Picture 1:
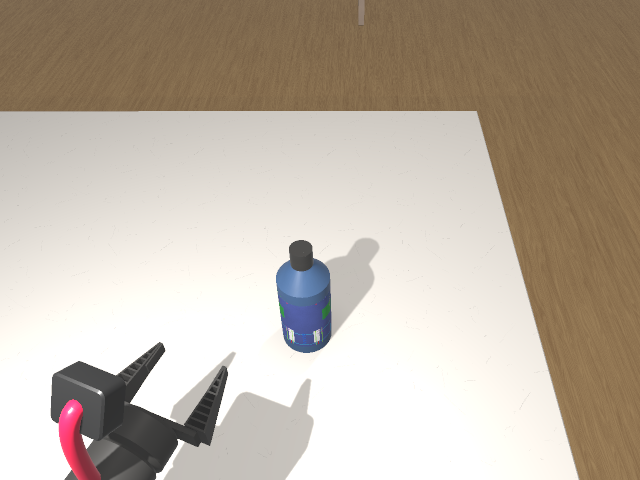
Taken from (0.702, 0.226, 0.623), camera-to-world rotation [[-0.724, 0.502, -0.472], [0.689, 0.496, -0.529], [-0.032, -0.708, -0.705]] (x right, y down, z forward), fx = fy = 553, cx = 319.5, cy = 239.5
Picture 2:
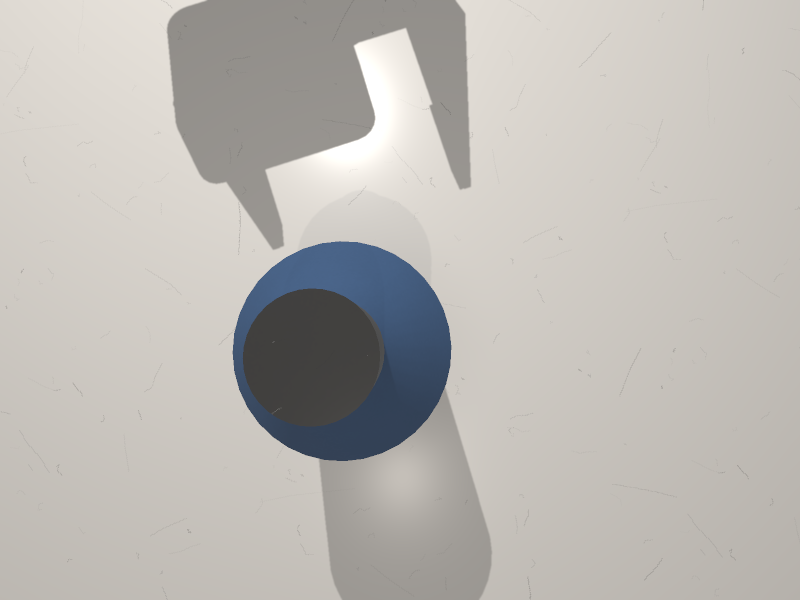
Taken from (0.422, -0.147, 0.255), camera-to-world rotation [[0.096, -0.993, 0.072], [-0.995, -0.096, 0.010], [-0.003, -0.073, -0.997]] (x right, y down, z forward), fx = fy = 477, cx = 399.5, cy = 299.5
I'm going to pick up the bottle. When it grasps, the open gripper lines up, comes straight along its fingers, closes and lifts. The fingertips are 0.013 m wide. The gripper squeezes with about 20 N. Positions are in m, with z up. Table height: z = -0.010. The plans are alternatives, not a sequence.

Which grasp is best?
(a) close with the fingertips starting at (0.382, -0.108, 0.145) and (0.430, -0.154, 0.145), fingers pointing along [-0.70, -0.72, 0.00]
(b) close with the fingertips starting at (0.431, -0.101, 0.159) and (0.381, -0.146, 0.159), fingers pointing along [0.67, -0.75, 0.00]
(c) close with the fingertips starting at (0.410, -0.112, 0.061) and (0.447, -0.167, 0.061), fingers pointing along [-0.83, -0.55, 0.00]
(a)

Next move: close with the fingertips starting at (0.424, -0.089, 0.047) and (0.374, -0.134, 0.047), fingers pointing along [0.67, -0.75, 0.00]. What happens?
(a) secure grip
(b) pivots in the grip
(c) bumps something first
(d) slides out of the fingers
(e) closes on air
d

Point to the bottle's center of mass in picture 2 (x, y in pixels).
(356, 345)

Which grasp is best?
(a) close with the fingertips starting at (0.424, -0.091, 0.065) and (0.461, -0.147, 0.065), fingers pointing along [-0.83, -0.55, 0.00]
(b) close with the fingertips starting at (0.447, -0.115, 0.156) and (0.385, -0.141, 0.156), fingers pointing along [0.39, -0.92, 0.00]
(b)
